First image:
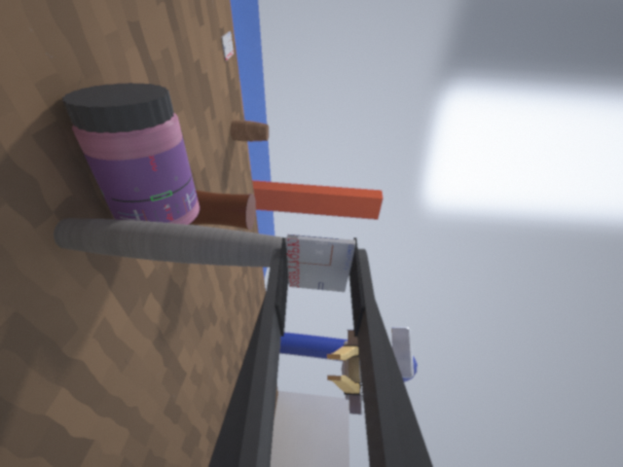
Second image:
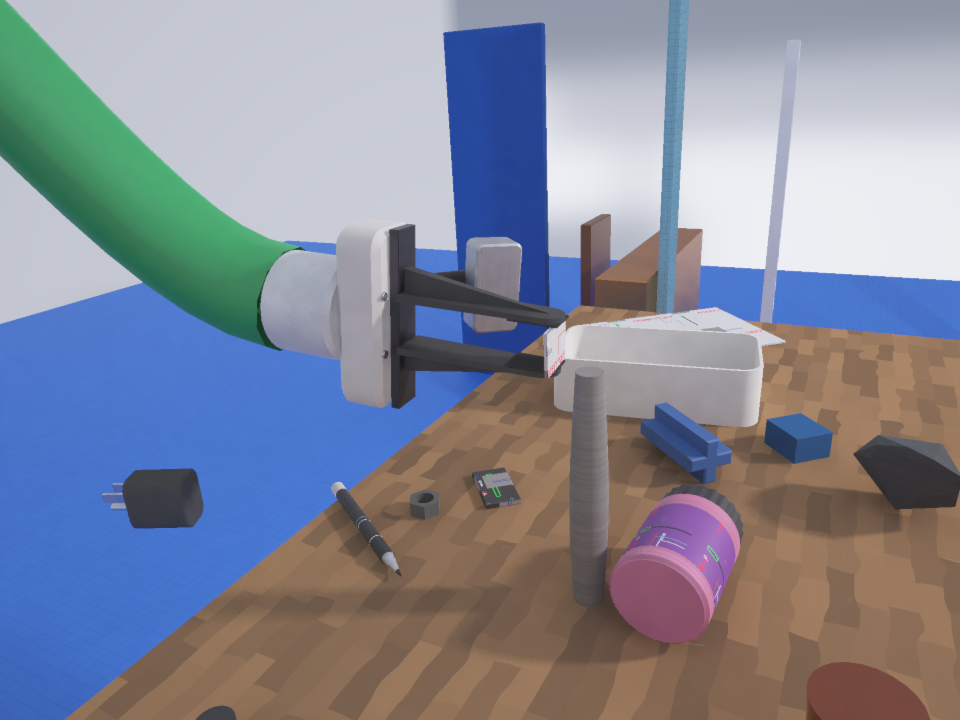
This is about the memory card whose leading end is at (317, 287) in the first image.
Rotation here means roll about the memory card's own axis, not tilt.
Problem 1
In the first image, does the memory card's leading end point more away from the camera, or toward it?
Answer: Away

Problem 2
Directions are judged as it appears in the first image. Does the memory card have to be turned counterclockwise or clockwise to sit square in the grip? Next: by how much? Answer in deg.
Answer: Counterclockwise, 4°
